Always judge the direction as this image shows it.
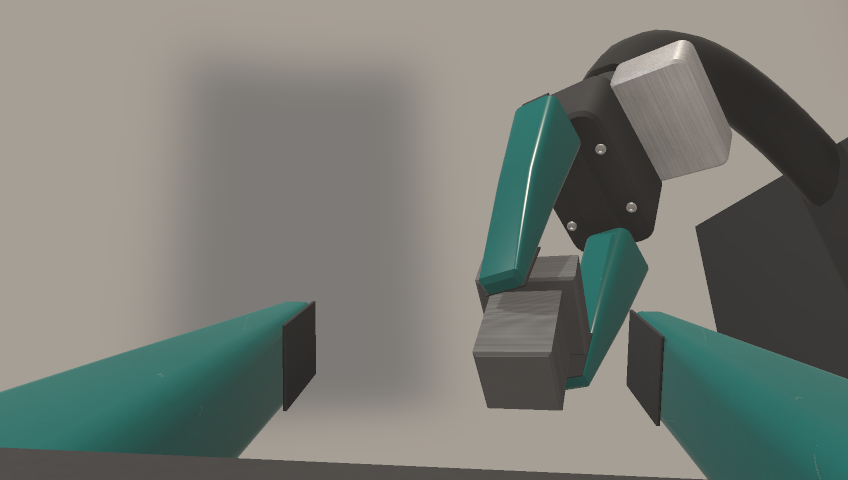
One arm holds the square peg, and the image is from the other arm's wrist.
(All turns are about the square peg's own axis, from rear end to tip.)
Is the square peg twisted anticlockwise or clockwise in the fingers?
Clockwise

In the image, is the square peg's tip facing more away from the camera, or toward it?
Toward

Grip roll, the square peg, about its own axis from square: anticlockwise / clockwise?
Clockwise
